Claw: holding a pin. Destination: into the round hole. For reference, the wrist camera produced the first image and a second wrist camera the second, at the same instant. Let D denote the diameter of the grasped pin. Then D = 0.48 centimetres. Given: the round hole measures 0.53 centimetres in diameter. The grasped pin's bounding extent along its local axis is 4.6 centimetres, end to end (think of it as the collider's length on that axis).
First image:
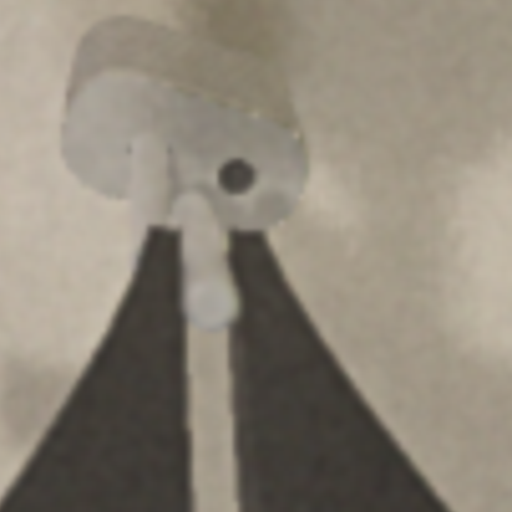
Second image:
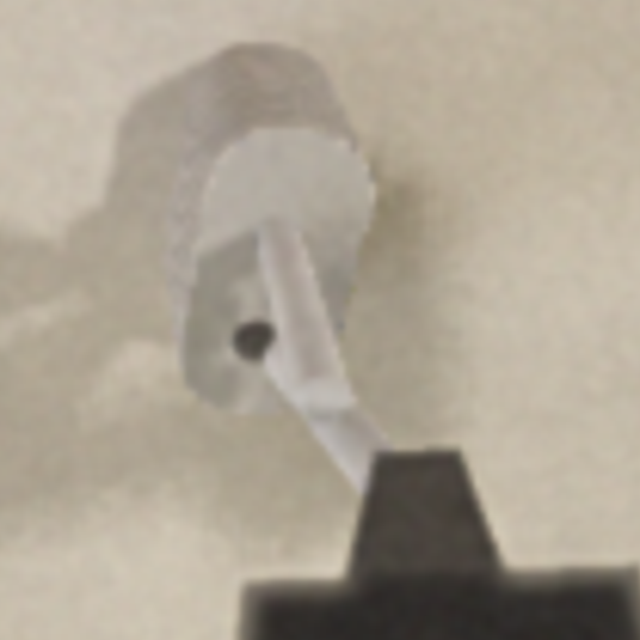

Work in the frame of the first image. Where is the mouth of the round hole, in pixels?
x=236, y=177
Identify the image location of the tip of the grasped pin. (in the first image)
x=191, y=210
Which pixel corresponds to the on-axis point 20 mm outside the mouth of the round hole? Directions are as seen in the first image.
x=247, y=241
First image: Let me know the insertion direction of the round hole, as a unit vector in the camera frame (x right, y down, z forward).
[0.01, -0.43, 0.90]
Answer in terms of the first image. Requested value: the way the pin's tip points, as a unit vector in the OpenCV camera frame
[0.00, -0.21, 0.98]
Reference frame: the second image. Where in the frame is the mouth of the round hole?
x=255, y=341
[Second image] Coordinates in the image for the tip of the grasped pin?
x=285, y=354
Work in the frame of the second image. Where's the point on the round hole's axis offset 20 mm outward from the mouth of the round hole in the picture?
x=277, y=437
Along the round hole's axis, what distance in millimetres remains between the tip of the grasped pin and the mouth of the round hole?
16 mm
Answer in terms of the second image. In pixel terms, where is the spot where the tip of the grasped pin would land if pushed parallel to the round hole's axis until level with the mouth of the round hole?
x=267, y=284
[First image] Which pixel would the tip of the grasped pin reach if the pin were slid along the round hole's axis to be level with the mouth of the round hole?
x=187, y=162
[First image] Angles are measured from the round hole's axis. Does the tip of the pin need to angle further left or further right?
Further right
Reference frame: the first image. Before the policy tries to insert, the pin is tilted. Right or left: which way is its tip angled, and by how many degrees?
Left, 2 degrees
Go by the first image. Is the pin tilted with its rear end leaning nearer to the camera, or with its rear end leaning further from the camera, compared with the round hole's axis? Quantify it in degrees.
nearer, 13°
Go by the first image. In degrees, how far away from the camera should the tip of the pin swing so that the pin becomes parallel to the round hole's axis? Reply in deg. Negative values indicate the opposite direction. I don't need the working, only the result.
-13
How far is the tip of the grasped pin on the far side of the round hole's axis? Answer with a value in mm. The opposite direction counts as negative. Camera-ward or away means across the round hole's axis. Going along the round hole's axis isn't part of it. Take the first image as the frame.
-3
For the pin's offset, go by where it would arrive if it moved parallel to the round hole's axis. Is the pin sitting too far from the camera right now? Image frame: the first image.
No
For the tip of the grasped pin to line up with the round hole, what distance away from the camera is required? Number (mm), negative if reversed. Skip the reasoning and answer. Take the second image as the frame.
+6
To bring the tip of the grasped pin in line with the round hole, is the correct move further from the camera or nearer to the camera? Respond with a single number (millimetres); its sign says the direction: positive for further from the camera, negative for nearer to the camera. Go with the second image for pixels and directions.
+6
